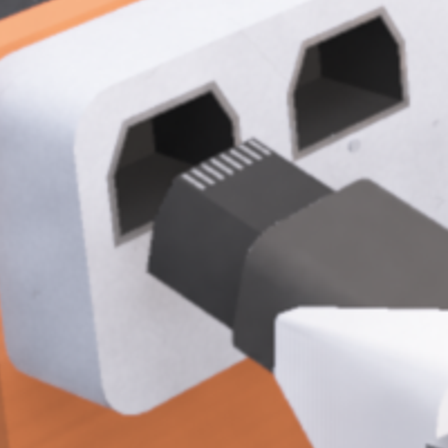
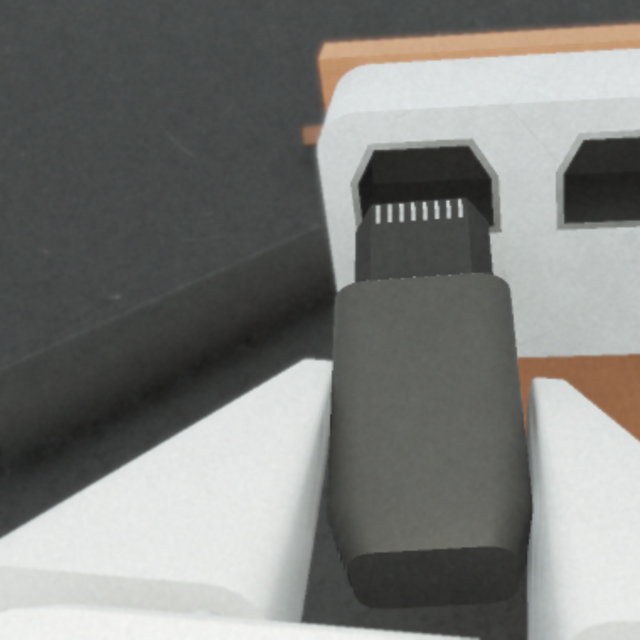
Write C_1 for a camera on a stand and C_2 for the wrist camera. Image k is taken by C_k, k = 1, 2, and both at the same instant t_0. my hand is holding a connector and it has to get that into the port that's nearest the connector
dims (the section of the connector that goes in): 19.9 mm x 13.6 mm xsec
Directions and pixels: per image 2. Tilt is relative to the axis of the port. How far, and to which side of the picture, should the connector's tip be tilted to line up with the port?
6° to the right

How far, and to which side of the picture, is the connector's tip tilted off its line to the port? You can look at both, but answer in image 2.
6° to the left

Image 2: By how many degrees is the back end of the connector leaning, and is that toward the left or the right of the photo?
6°, toward the right.

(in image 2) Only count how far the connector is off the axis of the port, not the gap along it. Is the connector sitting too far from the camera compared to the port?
Yes

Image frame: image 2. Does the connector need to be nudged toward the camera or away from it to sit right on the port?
Toward it

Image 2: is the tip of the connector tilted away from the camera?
no
